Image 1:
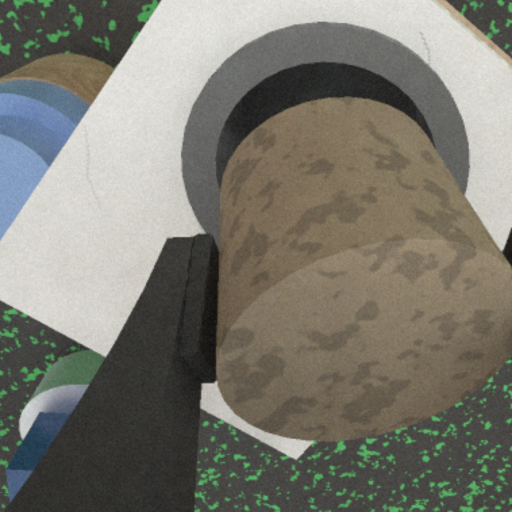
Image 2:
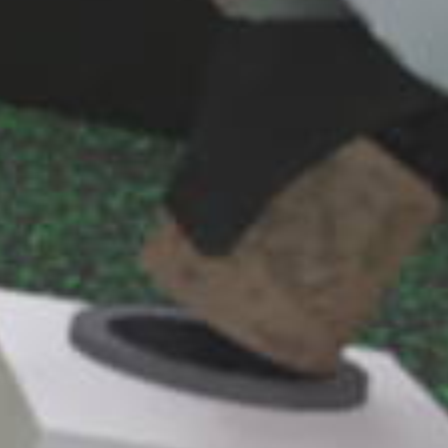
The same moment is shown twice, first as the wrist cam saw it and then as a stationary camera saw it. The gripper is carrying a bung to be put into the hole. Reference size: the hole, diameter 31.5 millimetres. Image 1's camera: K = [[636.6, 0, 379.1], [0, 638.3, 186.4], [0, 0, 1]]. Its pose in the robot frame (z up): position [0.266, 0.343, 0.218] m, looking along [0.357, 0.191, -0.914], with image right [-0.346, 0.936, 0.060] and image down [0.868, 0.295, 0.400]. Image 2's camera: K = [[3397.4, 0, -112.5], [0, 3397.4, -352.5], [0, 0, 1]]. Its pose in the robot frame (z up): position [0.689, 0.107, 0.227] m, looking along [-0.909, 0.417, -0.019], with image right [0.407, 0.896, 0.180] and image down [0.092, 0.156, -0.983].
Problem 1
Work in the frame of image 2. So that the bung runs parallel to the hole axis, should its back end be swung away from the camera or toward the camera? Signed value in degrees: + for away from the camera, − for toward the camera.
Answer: 2
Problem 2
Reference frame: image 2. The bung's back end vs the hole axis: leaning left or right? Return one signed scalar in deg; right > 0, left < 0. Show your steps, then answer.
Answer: Leading end at (234, 312)
20 mm back along its center line: (309, 185)
If it were straight, that would be at (261, 166)
The difference has a component of 50.0 px right
At about 7.52 px/mm, that's 50.0 / 7.52 = 6.6 mm
Its back end leans asin(6.6 / 20) = 19° that way, so its leading end points left
So: 19
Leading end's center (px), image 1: (332, 191)
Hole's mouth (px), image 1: (327, 171)
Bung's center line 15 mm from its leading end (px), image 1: (355, 271)
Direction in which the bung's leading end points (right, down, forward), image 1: [-0.24, -0.63, 0.74]
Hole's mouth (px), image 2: (220, 347)
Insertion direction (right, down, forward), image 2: [-0.18, 0.98, 0.02]
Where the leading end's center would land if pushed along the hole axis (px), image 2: (228, 348)
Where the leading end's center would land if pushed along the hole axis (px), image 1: (332, 176)
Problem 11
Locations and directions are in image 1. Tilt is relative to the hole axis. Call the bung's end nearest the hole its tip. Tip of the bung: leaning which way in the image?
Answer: Left
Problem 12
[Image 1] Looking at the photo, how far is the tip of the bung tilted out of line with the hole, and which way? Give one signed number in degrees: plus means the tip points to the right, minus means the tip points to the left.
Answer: -11°
